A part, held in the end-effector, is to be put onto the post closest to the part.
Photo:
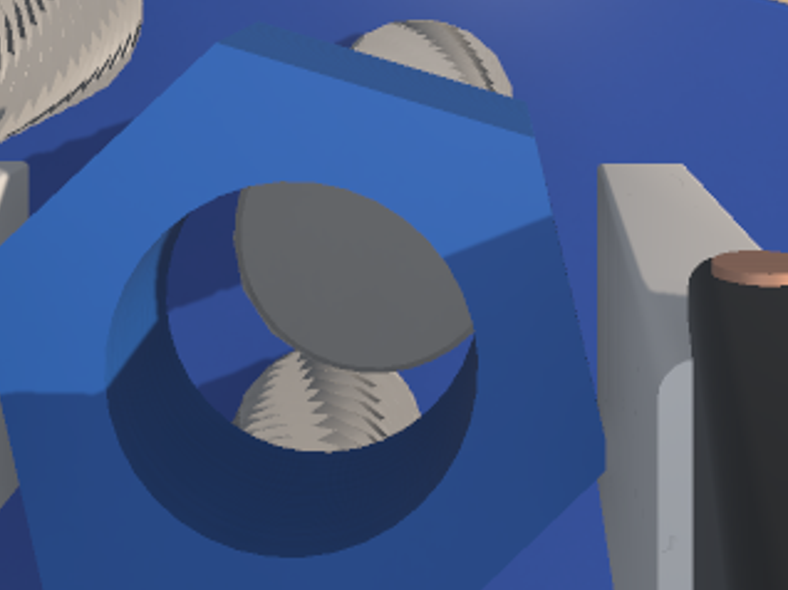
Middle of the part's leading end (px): (322, 294)
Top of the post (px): (373, 234)
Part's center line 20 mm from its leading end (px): (292, 367)
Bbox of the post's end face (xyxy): [242, 102, 505, 366]
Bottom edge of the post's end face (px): (373, 367)
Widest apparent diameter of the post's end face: 266 px
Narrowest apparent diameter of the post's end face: 263 px
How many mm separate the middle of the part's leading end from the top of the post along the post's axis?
Can't tell exactly from nearly end-on: about 0 to 7 mm. A look from the side would settle it.
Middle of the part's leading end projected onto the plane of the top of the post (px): (328, 281)
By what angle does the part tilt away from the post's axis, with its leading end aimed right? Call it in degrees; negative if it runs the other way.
-1
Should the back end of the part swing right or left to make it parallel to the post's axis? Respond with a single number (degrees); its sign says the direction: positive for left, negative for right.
+1
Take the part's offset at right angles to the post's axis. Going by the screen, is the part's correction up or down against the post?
The correction is up on the screen.
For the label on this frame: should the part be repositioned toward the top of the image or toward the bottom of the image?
Top
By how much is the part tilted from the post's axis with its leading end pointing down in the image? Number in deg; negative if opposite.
+1
